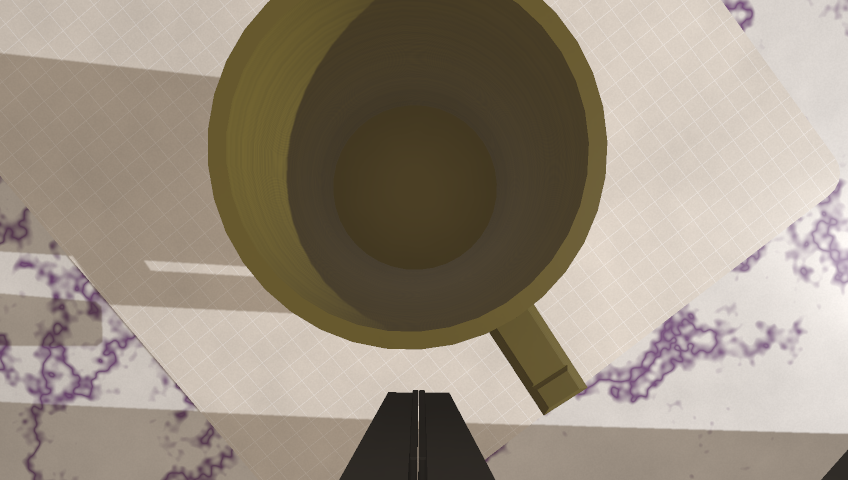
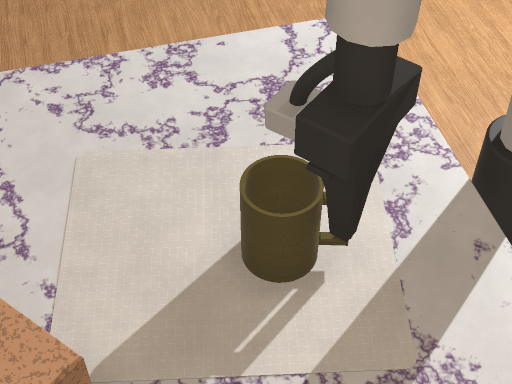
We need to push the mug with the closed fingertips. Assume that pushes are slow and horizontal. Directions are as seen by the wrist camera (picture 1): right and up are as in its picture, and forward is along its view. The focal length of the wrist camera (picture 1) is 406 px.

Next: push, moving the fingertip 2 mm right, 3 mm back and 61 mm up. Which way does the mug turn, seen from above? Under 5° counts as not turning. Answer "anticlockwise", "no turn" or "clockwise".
no turn

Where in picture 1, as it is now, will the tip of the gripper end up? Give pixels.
(425, 183)

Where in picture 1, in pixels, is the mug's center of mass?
(424, 196)

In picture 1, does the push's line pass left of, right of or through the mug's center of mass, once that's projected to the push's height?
Through it

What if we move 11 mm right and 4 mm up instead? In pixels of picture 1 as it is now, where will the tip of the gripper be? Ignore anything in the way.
(459, 406)

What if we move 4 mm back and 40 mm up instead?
(418, 270)

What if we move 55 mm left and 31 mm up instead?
(203, 301)
